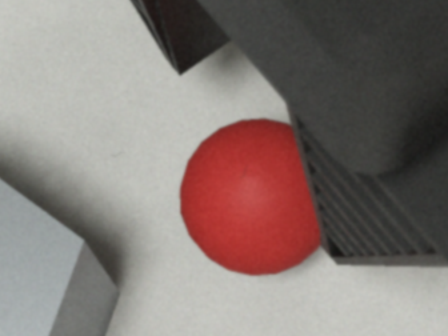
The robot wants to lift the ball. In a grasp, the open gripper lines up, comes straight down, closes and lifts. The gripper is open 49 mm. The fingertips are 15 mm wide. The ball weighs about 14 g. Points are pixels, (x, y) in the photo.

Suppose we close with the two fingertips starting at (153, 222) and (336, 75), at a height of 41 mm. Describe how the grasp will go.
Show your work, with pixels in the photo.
Way in: clear.
Between the pads: nothing. They close 6 mm short of it.
Answer: The fingers miss it, and close on air.
